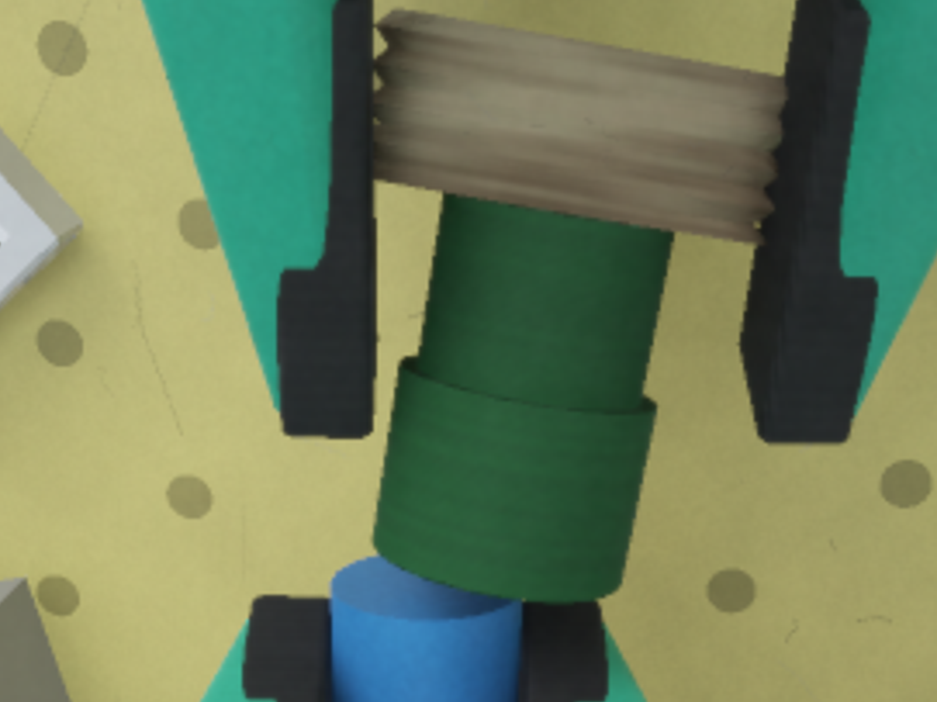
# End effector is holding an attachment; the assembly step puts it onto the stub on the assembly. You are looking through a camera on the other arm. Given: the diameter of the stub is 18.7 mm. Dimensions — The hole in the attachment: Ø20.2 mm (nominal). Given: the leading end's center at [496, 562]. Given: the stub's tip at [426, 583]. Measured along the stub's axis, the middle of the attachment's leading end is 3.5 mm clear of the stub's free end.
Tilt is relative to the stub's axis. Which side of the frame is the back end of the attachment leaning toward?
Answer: Right
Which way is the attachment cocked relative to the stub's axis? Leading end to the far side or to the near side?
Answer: Near side
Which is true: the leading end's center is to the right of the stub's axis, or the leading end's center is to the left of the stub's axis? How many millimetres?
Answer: 6.6 mm right
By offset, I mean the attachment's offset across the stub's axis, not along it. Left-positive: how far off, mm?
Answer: -6.6 mm
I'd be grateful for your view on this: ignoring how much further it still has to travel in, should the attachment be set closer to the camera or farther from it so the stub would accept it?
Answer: farther
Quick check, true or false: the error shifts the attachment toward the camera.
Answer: True
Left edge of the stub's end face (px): [331, 582]
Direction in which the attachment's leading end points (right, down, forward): [-0.16, 0.93, 0.32]
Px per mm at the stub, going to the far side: 3.7
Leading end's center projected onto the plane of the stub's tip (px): [495, 597]
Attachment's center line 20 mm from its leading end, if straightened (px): [502, 353]
